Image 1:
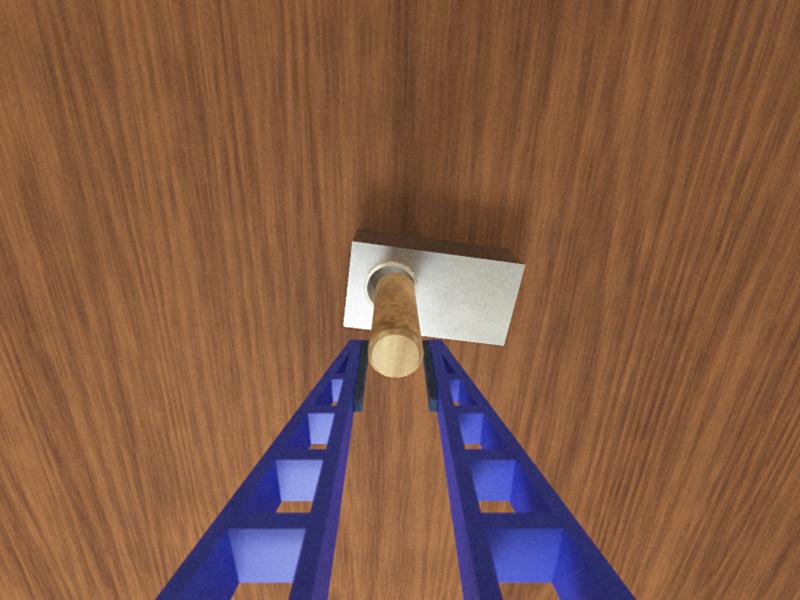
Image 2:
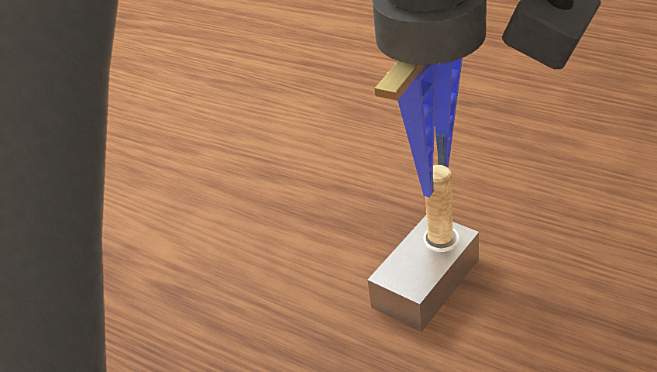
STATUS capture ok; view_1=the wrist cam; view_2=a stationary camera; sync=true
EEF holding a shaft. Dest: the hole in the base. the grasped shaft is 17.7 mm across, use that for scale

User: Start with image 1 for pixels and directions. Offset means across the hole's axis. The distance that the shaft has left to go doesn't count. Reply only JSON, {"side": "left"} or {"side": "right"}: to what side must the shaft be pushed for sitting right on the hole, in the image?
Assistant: {"side": "left"}
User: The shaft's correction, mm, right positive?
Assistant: -2 mm
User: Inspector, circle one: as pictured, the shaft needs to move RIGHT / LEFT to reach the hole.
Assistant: Left
